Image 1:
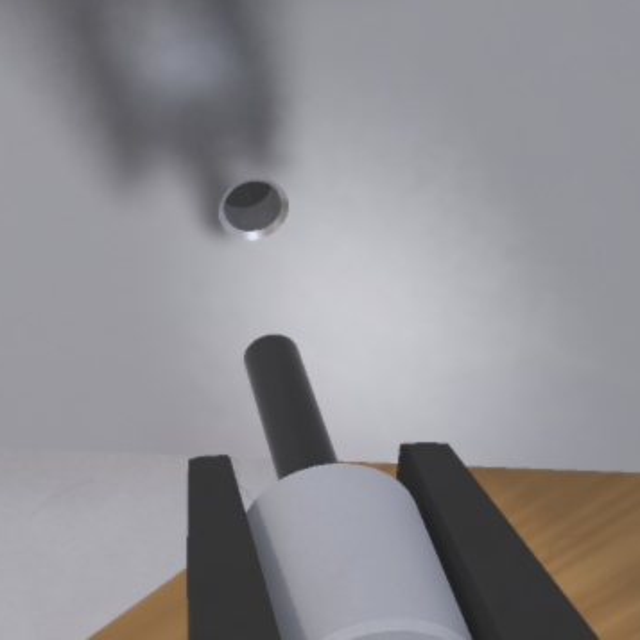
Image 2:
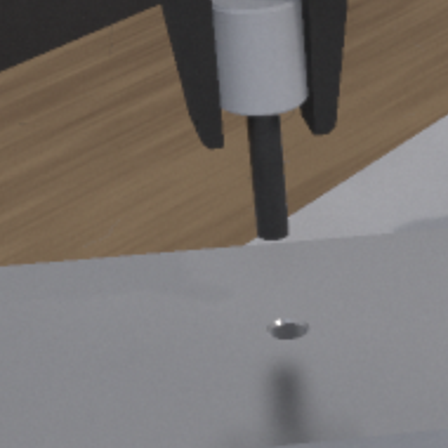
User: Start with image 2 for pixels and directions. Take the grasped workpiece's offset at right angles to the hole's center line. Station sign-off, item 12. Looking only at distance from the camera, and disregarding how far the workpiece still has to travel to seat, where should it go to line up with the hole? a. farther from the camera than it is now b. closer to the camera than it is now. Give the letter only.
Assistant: b
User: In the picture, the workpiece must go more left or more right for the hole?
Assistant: More right
